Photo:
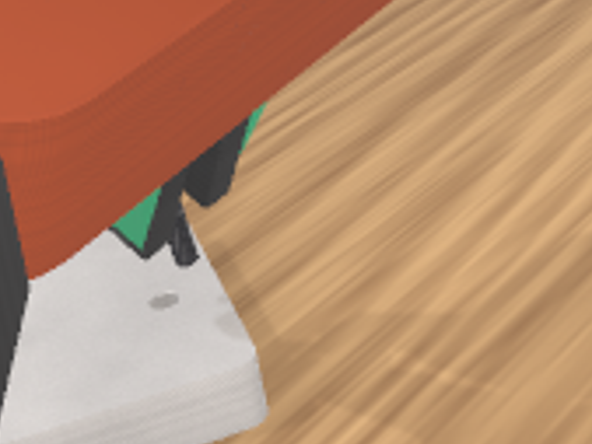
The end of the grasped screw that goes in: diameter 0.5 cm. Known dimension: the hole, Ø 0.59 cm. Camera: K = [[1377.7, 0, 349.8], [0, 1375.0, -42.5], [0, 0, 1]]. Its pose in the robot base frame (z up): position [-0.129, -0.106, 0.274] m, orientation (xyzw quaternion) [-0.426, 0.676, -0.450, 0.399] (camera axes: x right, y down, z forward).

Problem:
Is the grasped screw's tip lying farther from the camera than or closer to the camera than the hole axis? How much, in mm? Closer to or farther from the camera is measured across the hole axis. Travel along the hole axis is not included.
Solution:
4 mm closer

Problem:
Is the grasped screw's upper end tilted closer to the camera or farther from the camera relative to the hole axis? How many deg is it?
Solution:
Unclear from this view: somewhere between 34° closer and 3° farther. I'd look again from closer, or from another side.

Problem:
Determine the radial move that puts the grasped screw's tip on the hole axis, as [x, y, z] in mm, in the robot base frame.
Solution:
[4.4, 5.7, 0.0]

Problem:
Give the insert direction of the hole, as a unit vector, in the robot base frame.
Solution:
[0.00, 0.00, -1.00]

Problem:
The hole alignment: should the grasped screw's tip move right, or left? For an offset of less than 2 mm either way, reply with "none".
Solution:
Left

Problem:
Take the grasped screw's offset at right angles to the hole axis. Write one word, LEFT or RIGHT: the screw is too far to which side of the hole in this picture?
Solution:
RIGHT

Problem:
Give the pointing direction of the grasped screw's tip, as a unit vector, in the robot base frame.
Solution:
[0.12, -0.11, -0.99]

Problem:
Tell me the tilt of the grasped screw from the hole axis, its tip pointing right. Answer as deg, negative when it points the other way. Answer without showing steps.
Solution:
5

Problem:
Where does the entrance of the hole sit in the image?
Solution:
(164, 300)

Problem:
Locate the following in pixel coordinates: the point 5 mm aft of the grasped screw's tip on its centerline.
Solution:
(180, 239)

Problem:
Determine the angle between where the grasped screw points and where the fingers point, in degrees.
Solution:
32

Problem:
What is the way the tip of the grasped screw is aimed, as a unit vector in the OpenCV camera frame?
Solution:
[0.22, 0.88, 0.41]

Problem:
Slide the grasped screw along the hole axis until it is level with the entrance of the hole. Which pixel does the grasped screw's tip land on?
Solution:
(196, 301)

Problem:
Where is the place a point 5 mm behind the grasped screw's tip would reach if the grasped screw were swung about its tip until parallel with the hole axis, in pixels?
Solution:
(182, 237)
